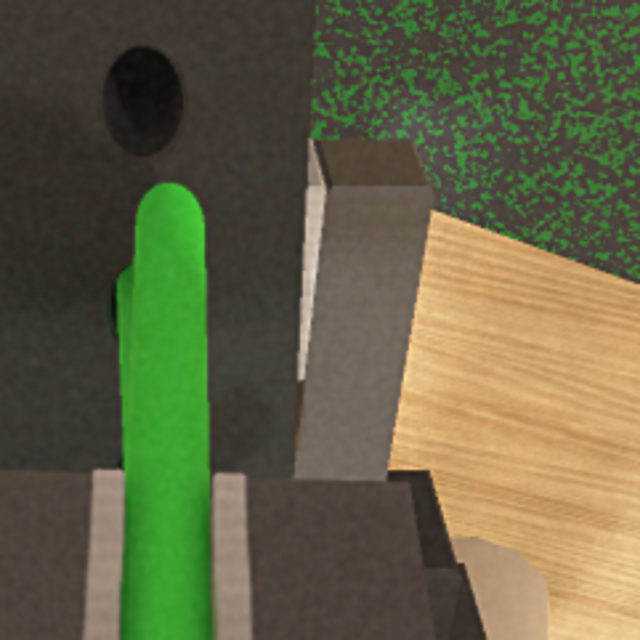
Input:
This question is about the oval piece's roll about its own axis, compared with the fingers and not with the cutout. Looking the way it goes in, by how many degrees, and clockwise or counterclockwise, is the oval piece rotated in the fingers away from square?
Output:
It's rotated 5° counterclockwise away from square.
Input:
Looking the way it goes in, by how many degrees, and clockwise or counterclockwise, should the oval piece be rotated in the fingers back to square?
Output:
It should be rotated 5° clockwise back to square.
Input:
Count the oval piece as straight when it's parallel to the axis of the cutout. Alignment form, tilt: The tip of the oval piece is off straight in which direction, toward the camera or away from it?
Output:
The tip is off straight by 6° toward the camera.
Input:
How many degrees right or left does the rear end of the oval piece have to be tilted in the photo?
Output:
4° right.
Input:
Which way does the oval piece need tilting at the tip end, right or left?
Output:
Left
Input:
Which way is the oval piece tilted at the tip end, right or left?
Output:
Right
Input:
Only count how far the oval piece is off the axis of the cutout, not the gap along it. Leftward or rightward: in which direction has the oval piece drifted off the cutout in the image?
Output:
Rightward
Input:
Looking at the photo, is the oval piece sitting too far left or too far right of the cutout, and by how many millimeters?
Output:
Too far right, 1.5 mm
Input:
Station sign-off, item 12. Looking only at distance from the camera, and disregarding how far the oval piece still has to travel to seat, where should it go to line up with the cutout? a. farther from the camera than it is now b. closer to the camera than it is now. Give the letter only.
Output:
b
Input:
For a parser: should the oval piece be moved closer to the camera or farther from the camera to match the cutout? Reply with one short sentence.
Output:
It should be moved closer to the camera.
